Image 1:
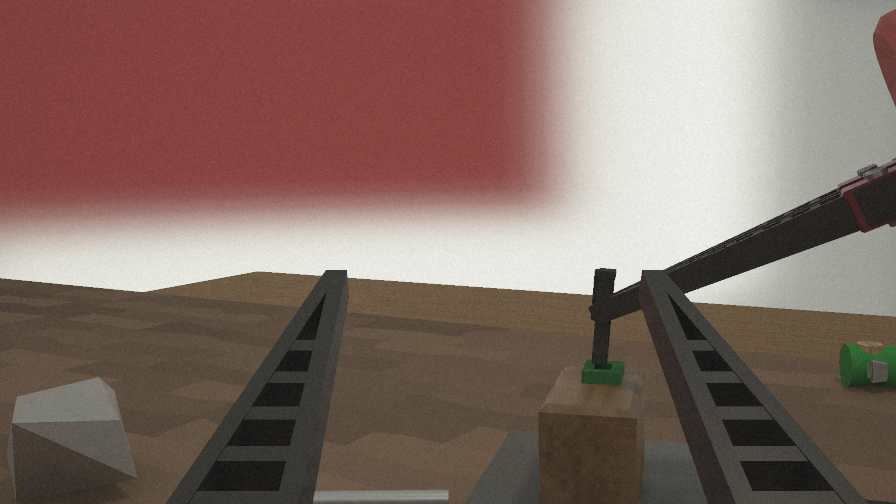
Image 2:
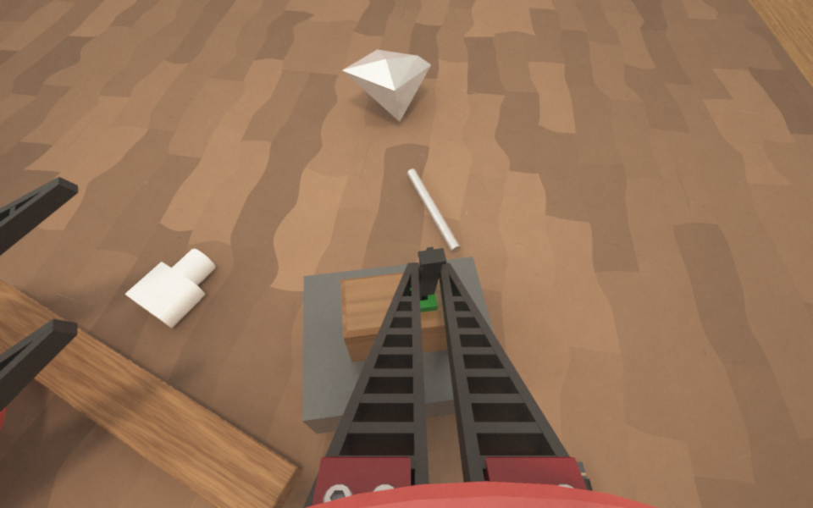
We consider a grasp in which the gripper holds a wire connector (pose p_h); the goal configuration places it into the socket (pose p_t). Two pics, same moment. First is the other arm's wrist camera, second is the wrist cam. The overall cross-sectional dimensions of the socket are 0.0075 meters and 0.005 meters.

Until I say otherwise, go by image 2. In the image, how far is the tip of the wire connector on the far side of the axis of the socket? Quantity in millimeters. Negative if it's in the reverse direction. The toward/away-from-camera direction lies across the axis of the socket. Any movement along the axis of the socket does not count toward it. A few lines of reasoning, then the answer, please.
Image 2: tip at (424,290), socket at (417,295)
Image 1: tip at (599,362), socket at (603,366)
Let g be the gap along the axis, d the offset away from image 2's camera, and s the offset to the right in image 2
s ≈ 2.6 mm
In image 2 it looks 1.9 mm out along the axis: 0.46 g + 0.89 d - 0.02 s = 1.9
In image 1 it looks 1.2 mm out along the axis: 0.97 g + 0.08 d + 0.24 s = 1.2
Solving: g = 0.4 mm, d = 2.0 mm
=> 2.0

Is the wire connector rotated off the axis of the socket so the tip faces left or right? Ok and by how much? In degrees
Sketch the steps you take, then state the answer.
Tip at (424,290)
20 mm back along its center line: (429,267)
If it were straight, that would be at (426,263)
The difference has a component of 3.2 px right
At about 2.9 px/mm, that's 3.2 / 2.9 = 1.1 mm
Its rear end leans asin(1.1 / 20) = 3° that way, so its tip points left
=> 3° left

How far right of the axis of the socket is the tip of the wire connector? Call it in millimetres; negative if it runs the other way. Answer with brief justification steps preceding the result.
Tip at (424,290), socket at (417,295)
Gap along the axis ≈ 0.4 mm
Pushed straight in, it lands at (424,291)
Its miss has a component of 6.6 px right
Scale that way ≈ 2.57 px/mm
Offset = 6.6 / 2.57 = 2.6 mm
=> 2.6

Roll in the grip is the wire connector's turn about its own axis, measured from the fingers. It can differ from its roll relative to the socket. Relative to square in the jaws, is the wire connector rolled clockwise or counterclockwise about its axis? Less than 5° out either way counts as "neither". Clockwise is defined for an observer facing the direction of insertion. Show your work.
Across its tip, its midline runs from (415,292) to (433,289)
Square in the fingers, that would run from (415,290) to (433,290)
So it's rolled about 10° counterclockwise
=> Counterclockwise

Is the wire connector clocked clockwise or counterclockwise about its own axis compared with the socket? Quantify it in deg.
3° counterclockwise

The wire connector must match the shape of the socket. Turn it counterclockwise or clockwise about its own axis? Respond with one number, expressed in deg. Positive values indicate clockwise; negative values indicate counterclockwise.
3

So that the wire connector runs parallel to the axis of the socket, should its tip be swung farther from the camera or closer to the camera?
Closer

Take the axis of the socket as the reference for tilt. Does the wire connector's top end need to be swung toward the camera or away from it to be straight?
The top end needs to be swung away from the camera.
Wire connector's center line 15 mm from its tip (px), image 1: (603,312)
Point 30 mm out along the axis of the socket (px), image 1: (603,265)
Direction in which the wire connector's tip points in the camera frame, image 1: [-0.07, 0.99, 0.10]
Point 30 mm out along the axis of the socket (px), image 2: (420,252)
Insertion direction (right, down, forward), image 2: [0.00, 0.55, 0.83]
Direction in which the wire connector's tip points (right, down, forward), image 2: [-0.05, 0.49, 0.87]
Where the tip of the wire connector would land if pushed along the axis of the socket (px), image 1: (599,363)
